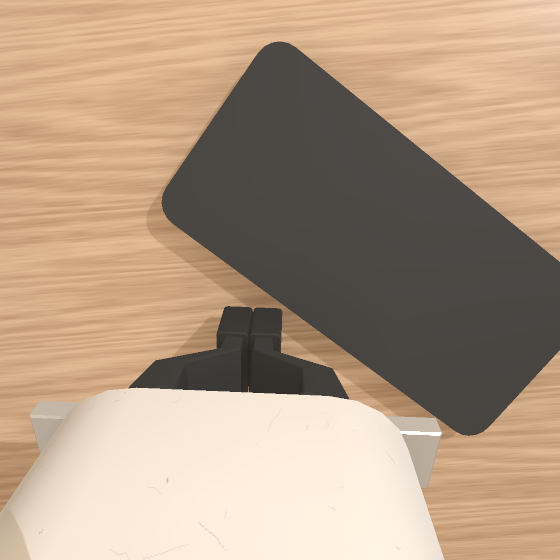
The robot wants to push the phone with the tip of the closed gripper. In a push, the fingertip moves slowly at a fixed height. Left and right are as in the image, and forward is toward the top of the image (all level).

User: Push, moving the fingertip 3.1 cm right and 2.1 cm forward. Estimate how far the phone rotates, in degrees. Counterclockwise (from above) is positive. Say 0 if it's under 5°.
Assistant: 0

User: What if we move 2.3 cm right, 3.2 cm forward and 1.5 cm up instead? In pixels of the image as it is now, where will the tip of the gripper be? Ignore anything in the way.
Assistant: (318, 256)
